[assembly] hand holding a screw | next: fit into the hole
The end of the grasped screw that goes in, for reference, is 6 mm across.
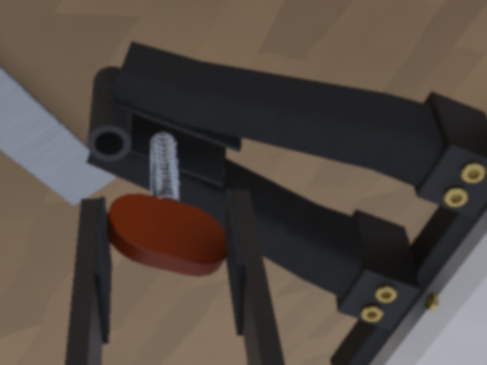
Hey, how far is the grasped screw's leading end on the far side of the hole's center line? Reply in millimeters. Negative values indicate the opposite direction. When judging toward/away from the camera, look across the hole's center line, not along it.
-5

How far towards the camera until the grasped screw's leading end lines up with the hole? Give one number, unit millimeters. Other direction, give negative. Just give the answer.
-5

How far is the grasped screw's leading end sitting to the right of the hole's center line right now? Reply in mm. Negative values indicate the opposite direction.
+13

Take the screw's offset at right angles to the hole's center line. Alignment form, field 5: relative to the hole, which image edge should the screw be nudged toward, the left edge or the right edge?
Left edge

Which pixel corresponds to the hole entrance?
[109, 143]

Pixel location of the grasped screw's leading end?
[162, 142]

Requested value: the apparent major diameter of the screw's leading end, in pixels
25 px

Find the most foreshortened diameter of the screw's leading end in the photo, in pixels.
21 px

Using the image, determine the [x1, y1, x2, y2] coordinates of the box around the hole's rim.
[94, 131, 123, 155]

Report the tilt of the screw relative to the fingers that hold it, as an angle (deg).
0 degrees

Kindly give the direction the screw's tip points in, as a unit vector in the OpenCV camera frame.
[-0.06, -0.51, 0.86]

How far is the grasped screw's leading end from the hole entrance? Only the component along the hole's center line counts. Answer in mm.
6 mm

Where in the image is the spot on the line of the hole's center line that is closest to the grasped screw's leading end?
[108, 158]

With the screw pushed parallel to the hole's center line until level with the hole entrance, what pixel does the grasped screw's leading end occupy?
[162, 128]

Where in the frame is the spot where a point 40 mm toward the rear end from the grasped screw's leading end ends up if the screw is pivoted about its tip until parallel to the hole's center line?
[167, 265]
